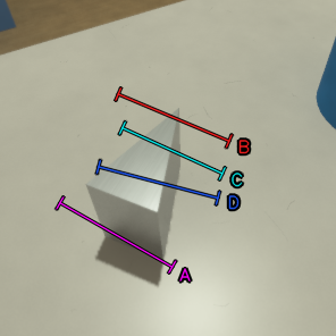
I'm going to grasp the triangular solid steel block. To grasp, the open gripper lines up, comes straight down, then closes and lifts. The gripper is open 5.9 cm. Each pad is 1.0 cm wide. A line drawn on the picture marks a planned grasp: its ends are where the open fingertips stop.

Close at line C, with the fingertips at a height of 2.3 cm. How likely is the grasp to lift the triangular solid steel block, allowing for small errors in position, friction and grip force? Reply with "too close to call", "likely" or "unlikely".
likely
